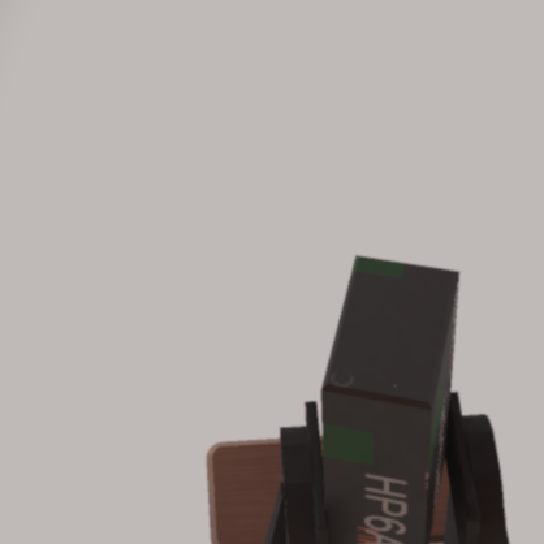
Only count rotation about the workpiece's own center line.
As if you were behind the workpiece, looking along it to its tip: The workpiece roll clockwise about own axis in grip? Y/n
No

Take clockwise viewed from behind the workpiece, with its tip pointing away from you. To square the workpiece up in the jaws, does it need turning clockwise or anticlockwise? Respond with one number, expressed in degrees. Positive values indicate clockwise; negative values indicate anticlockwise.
17
